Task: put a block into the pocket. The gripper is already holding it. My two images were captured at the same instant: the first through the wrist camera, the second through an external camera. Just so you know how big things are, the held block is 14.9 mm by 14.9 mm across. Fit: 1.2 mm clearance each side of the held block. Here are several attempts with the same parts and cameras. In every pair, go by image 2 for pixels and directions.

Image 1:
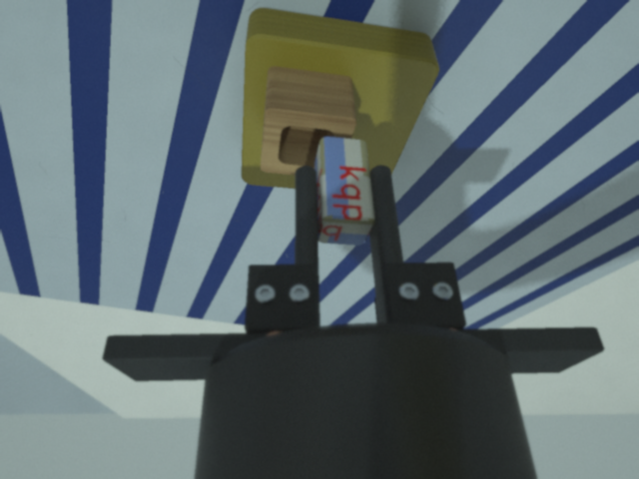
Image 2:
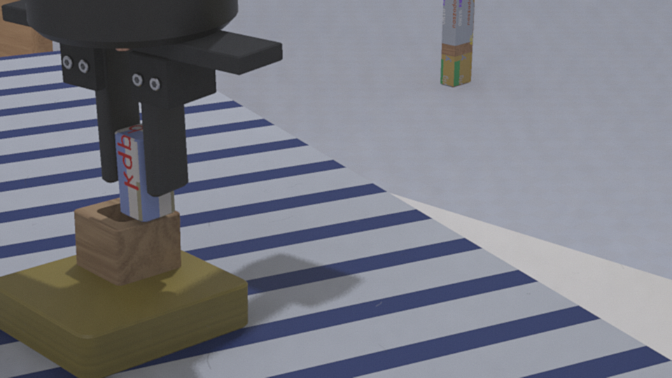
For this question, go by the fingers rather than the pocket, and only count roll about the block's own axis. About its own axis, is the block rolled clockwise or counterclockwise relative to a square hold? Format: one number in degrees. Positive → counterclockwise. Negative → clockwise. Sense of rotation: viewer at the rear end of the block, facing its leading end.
-8.1
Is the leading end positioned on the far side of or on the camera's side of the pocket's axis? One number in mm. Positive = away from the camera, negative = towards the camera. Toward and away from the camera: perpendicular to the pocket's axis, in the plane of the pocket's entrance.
-8.2
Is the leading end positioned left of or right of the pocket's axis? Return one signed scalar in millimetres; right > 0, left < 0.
7.4
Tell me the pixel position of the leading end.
[148, 212]
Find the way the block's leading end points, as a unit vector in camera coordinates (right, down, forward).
[0.02, 0.93, 0.37]
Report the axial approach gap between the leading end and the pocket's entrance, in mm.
2.4 mm

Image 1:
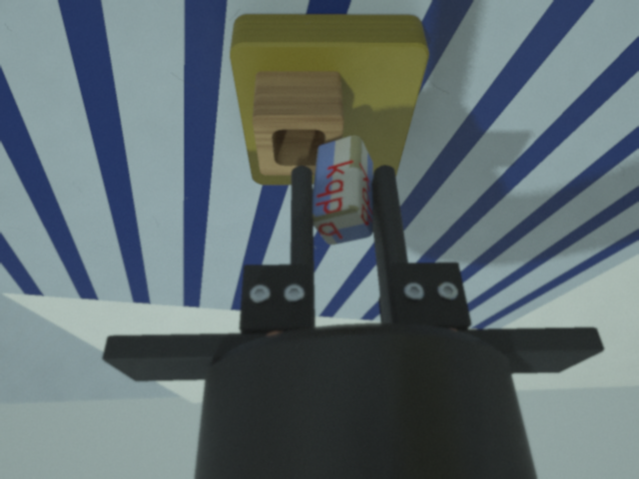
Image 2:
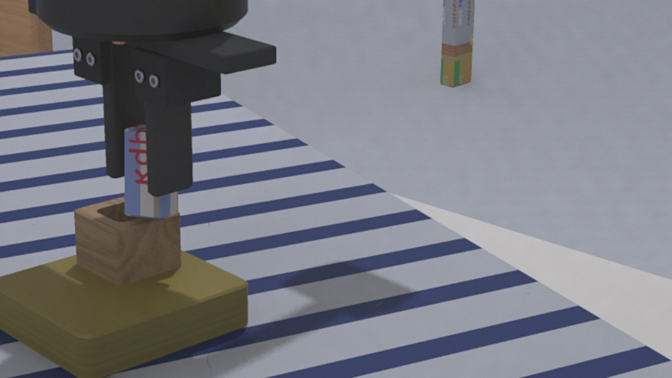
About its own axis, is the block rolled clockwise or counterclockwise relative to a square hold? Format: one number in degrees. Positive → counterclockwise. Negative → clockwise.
25.9
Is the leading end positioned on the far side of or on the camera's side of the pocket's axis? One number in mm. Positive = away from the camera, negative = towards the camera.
-12.5
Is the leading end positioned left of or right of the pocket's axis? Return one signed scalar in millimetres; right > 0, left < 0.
8.6
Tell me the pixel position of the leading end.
[151, 213]
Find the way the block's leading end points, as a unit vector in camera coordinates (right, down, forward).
[-0.02, 0.98, 0.18]
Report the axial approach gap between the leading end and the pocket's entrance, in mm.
3.4 mm
